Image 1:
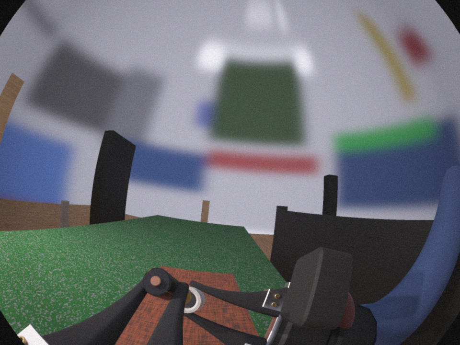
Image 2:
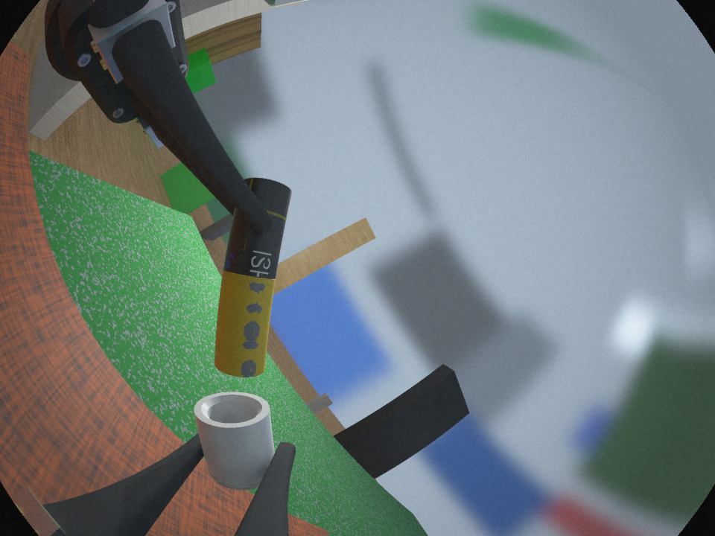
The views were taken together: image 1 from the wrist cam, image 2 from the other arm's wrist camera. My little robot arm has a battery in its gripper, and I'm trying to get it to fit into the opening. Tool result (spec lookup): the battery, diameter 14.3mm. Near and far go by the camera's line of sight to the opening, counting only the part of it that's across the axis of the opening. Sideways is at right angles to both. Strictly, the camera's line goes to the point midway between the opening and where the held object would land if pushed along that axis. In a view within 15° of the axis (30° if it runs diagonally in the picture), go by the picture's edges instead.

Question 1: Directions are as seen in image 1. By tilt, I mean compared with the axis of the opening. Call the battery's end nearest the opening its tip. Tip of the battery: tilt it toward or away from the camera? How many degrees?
Toward, 4°
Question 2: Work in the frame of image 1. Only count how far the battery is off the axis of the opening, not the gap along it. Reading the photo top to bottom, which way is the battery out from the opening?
Toward the top
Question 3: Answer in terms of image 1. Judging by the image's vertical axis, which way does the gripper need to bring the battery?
Down
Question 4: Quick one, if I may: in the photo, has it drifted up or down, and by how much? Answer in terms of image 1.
Up, 3 mm
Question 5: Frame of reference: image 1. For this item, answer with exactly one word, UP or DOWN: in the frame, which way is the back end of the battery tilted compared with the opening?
UP
